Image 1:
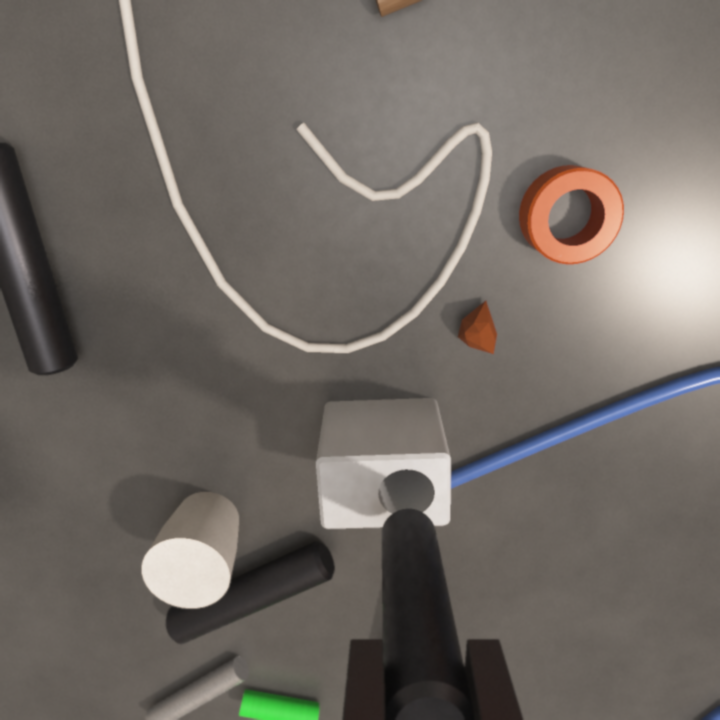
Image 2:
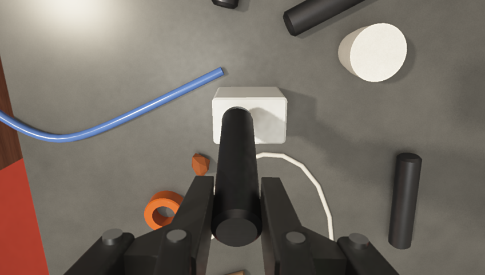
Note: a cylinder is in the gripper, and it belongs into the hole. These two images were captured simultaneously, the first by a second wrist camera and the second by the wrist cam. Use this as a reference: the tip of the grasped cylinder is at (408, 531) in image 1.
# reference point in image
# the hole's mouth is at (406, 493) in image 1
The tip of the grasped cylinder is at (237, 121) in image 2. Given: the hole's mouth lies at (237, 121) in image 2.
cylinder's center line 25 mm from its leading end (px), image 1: (412, 570)
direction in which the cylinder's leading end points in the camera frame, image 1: [0.03, -0.17, 0.99]
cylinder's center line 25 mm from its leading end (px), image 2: (237, 143)
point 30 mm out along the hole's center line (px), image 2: (236, 136)
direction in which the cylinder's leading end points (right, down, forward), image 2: [-0.01, -0.50, 0.86]
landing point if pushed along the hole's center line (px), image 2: (237, 114)
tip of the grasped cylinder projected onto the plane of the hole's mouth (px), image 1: (405, 504)

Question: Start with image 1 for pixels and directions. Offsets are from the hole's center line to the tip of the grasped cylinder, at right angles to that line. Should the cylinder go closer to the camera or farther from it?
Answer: Closer

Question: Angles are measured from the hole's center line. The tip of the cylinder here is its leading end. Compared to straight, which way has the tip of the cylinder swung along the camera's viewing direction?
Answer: Away from the camera

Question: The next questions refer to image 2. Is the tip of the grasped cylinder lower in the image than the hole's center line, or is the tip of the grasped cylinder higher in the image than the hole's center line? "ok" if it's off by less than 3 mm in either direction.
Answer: higher

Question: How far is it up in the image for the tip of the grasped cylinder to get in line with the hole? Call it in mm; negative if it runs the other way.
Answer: -4.6
